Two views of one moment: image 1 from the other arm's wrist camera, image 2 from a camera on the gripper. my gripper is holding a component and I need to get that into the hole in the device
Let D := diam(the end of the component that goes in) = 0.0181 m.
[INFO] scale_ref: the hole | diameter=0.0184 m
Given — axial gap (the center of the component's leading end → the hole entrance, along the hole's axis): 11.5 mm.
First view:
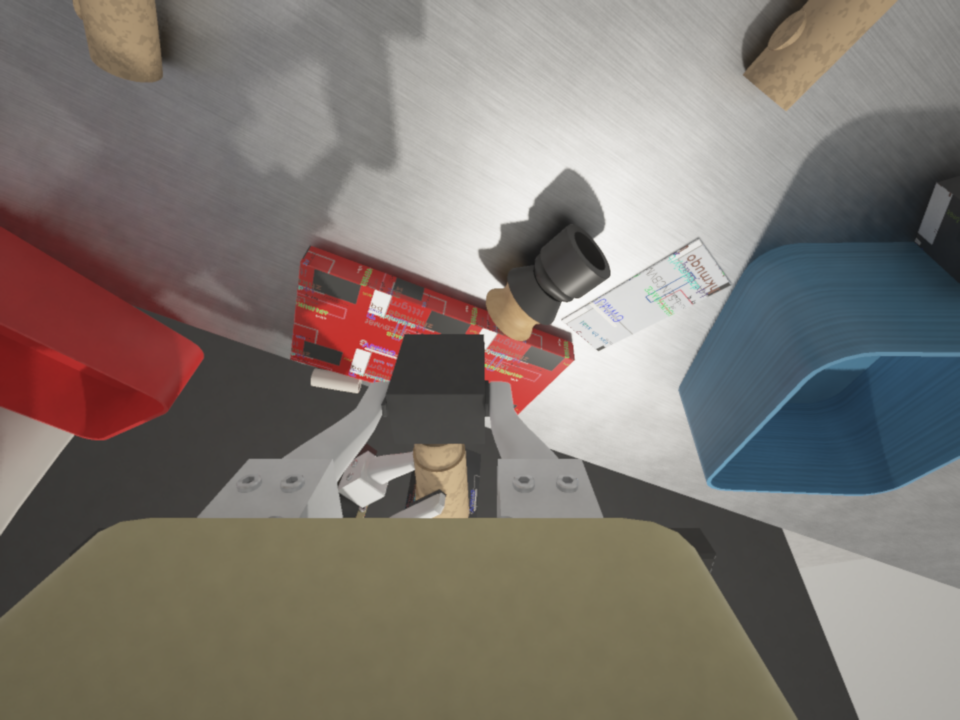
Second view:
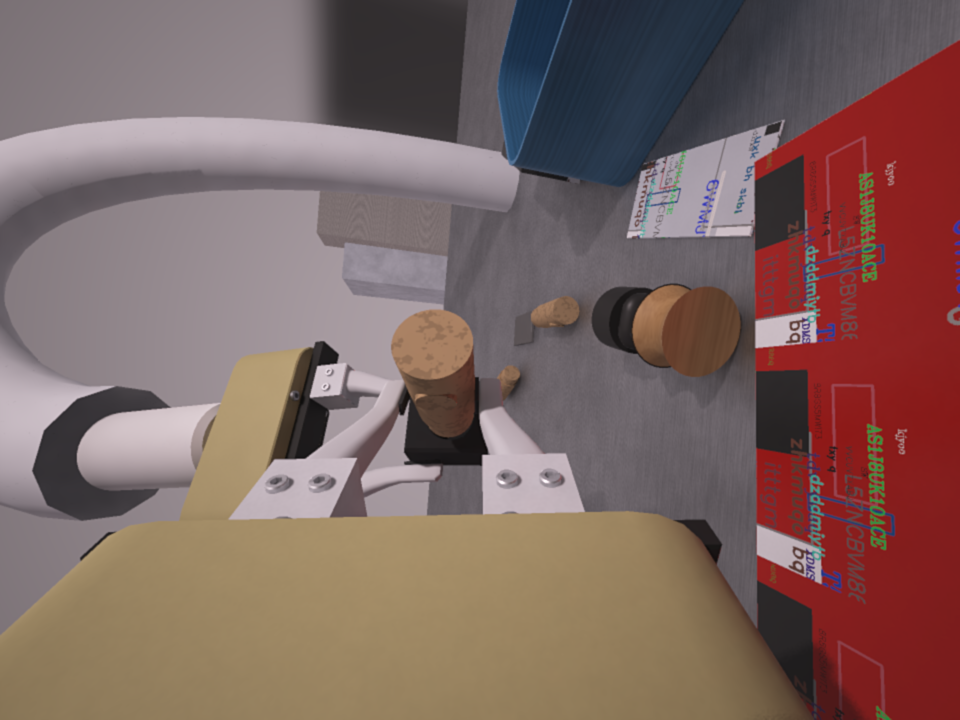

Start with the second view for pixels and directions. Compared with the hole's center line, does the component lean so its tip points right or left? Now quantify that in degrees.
0°

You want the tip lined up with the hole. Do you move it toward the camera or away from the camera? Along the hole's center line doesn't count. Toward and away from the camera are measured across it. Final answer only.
Away

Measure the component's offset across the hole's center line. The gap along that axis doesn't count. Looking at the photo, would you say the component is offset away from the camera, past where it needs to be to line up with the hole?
No
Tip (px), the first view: (436, 429)
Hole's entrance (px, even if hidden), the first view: (443, 408)
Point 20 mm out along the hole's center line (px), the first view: (446, 446)
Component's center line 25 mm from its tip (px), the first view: (441, 472)
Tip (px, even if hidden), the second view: (449, 414)
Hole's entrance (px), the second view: (450, 417)
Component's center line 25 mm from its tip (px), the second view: (442, 386)
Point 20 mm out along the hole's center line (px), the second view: (445, 398)
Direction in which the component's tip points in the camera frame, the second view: [0.02, 0.50, 0.87]
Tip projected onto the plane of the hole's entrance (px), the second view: (452, 424)
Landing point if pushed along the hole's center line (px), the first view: (434, 407)
